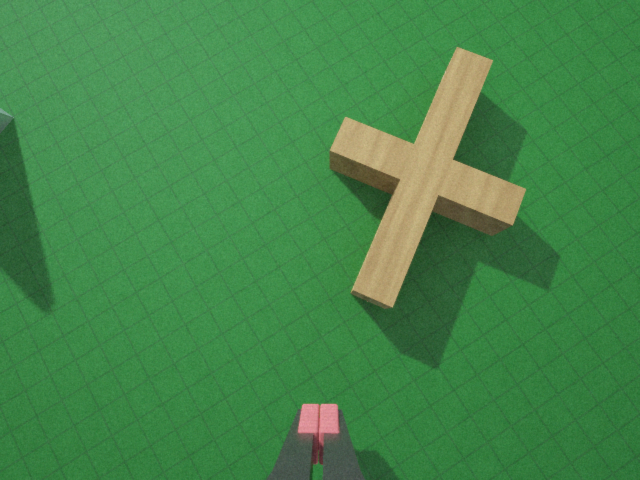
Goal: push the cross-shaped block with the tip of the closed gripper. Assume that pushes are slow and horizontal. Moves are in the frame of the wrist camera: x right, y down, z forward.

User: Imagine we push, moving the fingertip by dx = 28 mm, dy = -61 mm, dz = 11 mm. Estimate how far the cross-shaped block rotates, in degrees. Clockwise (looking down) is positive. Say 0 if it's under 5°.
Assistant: 0

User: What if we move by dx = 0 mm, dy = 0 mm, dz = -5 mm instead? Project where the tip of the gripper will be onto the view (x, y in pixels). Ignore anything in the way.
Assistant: (320, 423)
